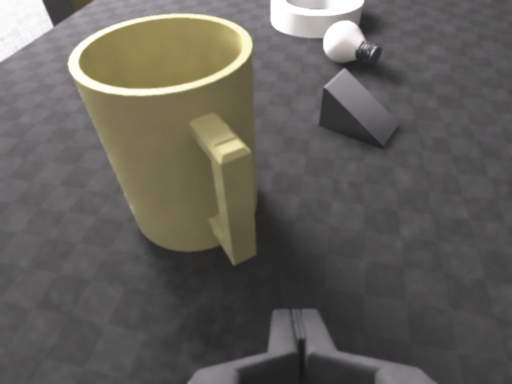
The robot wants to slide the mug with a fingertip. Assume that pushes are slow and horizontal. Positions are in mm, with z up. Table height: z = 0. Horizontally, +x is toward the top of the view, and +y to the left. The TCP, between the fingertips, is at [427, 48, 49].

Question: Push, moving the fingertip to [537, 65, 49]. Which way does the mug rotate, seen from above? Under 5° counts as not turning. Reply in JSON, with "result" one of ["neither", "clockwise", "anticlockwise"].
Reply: {"result": "anticlockwise"}
